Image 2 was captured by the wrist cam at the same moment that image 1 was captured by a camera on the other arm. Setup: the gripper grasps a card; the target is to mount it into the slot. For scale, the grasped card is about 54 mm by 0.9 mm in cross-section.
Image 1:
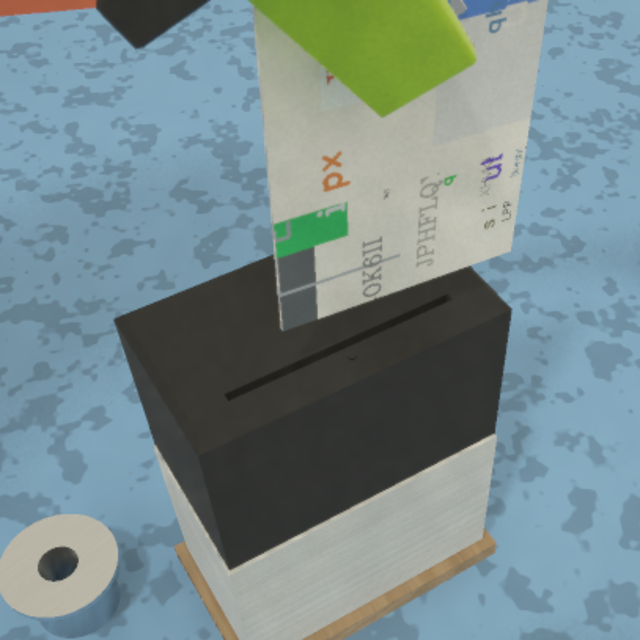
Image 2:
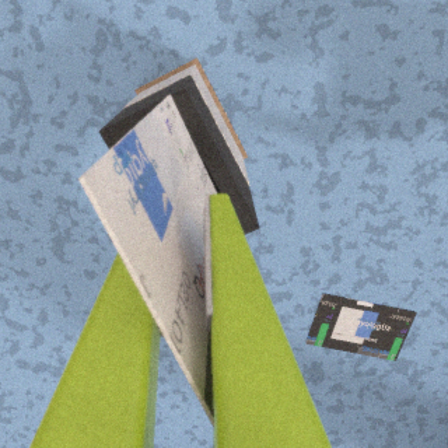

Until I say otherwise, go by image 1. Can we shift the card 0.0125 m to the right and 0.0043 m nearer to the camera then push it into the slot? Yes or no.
No. That move goes the wrong way. Tilt the card's tail end 3 deg nearer to the camera, pivoting on its leading end. Roll it 3 deg anticlockwise, as seen from its tail end. Shift the card 0.0125 m to the left and 0.0043 m nearer to the camera. Then push it straight in.

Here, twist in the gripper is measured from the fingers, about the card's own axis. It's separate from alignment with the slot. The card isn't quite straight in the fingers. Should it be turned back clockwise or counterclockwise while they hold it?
It should be turned back clockwise, 24 degrees.

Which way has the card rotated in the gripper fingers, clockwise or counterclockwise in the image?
Counterclockwise
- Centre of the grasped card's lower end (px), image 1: [401, 288]
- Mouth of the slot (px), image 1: [343, 344]
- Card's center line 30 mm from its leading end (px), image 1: [406, 164]
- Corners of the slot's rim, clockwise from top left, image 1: [224, 393], [446, 294], [451, 300], [229, 400]
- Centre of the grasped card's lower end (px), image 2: [197, 154]
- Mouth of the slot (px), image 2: [206, 171]
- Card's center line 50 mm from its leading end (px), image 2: [181, 213]
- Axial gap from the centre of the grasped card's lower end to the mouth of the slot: 0.0121 m
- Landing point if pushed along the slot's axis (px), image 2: [198, 144]
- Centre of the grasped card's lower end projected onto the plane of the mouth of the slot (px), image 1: [400, 329]

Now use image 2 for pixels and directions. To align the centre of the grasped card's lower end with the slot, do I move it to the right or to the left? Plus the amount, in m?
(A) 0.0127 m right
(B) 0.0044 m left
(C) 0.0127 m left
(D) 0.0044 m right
D

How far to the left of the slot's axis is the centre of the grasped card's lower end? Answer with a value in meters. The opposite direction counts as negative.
0.0044
